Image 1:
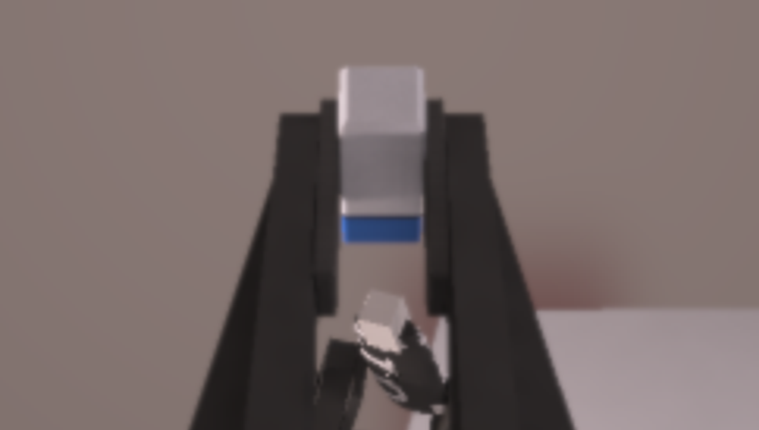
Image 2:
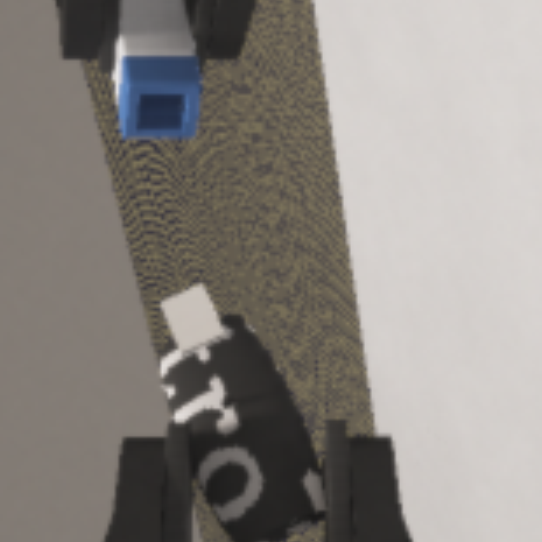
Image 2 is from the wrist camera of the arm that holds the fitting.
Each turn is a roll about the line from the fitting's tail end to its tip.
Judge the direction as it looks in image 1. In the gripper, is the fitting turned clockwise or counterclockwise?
Clockwise
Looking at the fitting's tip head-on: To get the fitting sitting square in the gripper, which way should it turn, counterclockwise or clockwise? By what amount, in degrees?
Counterclockwise, 13 deg
